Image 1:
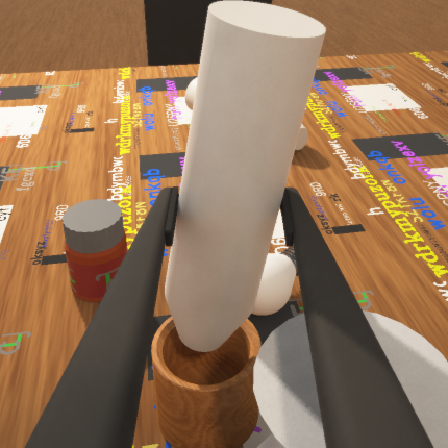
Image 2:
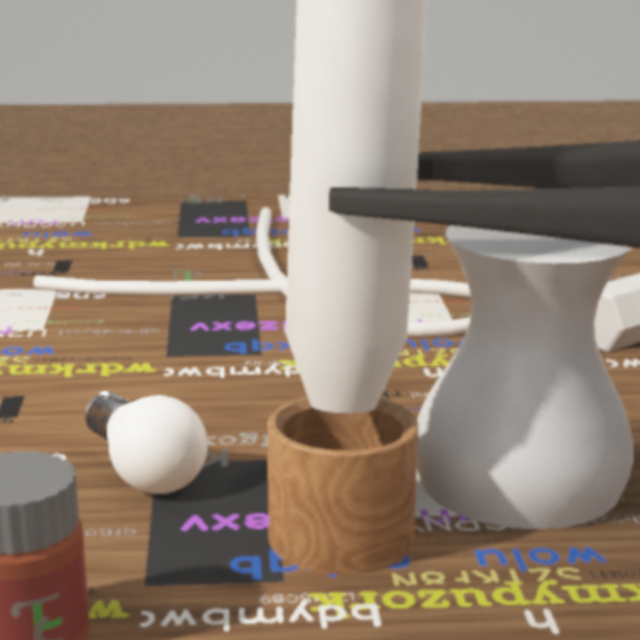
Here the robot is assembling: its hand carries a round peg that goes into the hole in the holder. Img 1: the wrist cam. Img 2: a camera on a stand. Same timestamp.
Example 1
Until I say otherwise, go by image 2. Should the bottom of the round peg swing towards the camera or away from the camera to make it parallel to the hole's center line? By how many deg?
Away, 10°

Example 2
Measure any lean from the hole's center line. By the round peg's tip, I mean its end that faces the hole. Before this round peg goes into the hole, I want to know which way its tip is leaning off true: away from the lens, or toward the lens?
Toward the lens

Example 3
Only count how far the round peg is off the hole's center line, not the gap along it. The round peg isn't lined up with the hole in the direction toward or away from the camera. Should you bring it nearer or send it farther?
Farther

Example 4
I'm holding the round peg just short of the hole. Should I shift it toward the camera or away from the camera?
I should shift it away from the camera.
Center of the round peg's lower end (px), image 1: (201, 332)
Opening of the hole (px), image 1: (206, 343)
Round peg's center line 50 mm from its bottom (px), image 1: (225, 220)
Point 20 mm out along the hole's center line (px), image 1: (205, 301)
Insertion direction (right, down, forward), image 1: [0.00, 0.90, 0.44]
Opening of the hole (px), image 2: (343, 421)
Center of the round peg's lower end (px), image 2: (343, 405)
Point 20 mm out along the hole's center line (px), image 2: (344, 351)
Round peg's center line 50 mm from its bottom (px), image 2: (352, 213)
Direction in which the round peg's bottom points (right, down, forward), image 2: [-0.04, 0.97, 0.23]
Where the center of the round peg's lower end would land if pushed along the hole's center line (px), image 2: (342, 424)
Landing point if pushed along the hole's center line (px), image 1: (202, 343)
